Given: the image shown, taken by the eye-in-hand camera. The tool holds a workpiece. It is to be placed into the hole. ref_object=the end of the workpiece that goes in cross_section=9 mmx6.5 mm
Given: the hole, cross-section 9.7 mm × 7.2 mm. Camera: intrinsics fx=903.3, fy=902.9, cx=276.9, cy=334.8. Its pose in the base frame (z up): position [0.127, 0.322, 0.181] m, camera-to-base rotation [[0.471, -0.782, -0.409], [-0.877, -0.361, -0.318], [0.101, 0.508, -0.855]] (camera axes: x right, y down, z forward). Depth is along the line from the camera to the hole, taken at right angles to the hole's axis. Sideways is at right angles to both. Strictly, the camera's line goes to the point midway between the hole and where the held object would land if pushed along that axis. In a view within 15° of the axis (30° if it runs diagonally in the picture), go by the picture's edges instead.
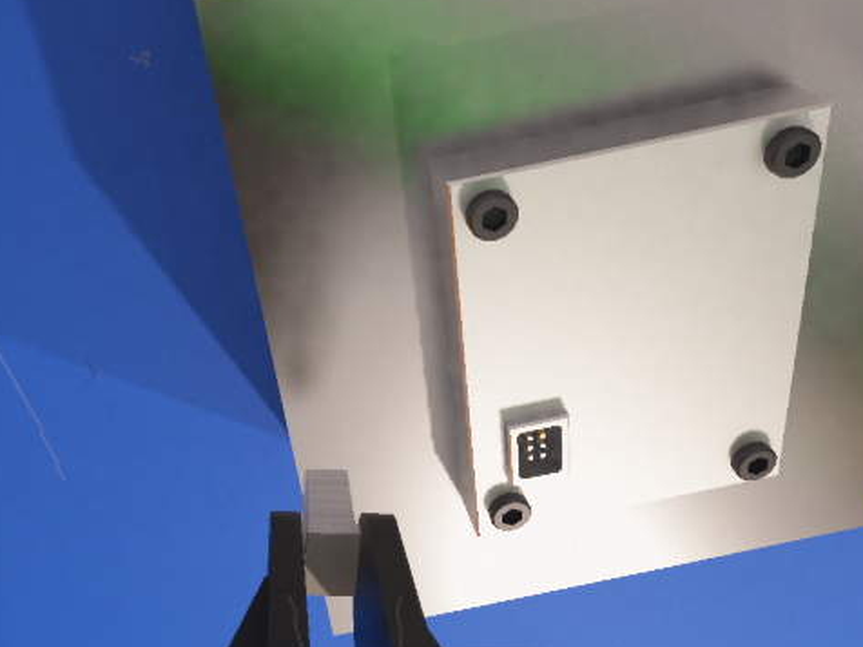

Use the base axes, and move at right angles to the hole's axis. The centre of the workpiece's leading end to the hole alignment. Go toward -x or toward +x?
+x

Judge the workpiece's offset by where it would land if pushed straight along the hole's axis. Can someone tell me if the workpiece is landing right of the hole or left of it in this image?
It's landing left of it.

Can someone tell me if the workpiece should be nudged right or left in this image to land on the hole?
It should be nudged right.

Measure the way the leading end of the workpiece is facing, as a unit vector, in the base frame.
[-0.04, -0.12, -0.99]

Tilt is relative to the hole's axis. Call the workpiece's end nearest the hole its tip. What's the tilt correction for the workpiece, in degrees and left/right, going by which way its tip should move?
3° left

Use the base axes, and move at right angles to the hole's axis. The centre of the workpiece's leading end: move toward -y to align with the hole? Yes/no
yes

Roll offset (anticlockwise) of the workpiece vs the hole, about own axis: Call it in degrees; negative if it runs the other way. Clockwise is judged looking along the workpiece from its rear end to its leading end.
-13

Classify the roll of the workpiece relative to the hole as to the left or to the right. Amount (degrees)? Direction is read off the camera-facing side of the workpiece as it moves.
13 degrees right

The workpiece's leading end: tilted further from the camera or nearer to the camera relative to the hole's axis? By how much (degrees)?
7 degrees further

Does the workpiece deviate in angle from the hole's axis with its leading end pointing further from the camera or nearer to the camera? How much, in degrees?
7 degrees further

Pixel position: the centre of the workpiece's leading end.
(324, 493)

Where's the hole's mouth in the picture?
(540, 452)

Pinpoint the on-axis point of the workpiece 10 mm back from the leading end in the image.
(328, 535)

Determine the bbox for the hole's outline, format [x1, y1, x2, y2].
[516, 424, 563, 480]

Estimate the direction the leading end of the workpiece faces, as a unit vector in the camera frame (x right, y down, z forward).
[-0.01, -0.43, 0.90]

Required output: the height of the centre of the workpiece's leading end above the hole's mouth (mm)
5

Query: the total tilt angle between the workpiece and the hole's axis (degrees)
8
